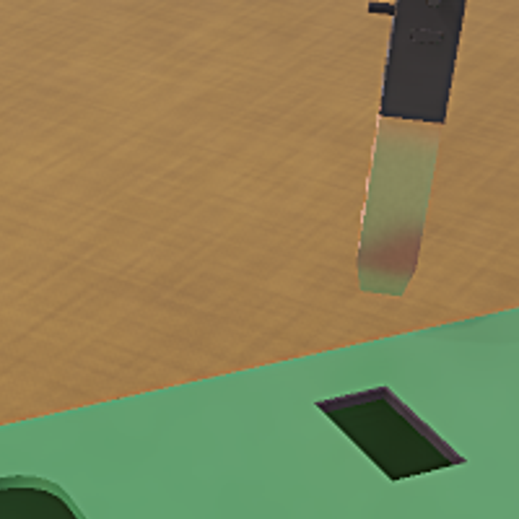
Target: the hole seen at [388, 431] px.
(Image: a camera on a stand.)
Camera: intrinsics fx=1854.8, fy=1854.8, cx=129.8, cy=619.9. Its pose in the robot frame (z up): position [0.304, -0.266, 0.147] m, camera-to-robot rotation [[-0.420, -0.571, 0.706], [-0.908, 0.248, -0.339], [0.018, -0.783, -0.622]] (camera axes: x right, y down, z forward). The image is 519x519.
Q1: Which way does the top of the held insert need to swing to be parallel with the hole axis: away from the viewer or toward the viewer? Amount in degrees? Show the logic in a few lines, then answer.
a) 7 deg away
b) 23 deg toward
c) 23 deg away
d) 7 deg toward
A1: Lower end at [382, 277]
30 mm back along its center line: [421, 48]
If it were straight, that would be at [407, 56]
The difference has a component of 10.8 px away from the viewer
At about 3.08 px/mm, that's 10.8 / 3.08 = 3.5 mm
Its top leans asin(3.5 / 30) = 7° that way, so its lower end points toward the viewer
=> d
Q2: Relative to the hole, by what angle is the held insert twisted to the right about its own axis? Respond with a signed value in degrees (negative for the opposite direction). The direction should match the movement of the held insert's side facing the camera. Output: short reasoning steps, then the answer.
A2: Across its lower end, its midline runs from [361, 274] to [402, 280]
Matched to the hole, that would run from [364, 279] to [399, 275]
So it's rolled about 33° to the left
=> -33
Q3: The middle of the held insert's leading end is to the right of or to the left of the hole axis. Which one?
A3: Left
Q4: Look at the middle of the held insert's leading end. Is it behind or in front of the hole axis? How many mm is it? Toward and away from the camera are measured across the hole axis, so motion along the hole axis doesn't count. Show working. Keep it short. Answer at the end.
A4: Lower end at [382, 277], hole at [388, 431]
Gap along the axis ≈ 7.0 mm
Pushed straight in, it lands at [376, 324]
Its miss has a component of 105.1 px away from the viewer
Scale that way ≈ 3.99 px/mm
Offset = 105.1 / 3.99 = 26.3 mm
=> Behind, 26.3 mm
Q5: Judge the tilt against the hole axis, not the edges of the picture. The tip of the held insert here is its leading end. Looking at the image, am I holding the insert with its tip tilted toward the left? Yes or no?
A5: Yes
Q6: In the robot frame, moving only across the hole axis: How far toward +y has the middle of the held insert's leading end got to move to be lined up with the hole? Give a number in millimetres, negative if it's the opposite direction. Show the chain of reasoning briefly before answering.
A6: Move to the right ≈ 3.2 mm, along [-0.56, -0.83, 0.00]
Move away from the viewer ≈ -26.3 mm, along [0.83, -0.56, 0.00]
y: 3.2 × -0.83 + -26.3 × -0.56 = 12.1 mm
=> +12.1
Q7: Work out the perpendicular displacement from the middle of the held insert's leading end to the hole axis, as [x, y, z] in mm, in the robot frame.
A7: [-23.5, 12.3, 0.0]
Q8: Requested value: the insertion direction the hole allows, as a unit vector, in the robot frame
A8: [0.00, 0.00, -1.00]
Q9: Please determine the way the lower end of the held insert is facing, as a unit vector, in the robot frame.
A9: [-0.07, 0.11, -0.99]
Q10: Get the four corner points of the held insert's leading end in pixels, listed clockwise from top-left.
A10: [363, 259], [403, 264], [401, 296], [360, 290]
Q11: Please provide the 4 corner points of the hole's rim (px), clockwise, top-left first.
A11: [316, 403], [384, 387], [464, 461], [393, 479]
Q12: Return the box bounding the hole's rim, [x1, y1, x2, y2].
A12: [316, 387, 464, 479]
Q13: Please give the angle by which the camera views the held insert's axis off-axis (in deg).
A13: 69 deg
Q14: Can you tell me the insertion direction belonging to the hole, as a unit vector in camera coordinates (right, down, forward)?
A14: [-0.02, 0.78, 0.62]
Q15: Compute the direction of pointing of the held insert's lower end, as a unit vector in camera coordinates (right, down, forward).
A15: [-0.09, 0.84, 0.53]
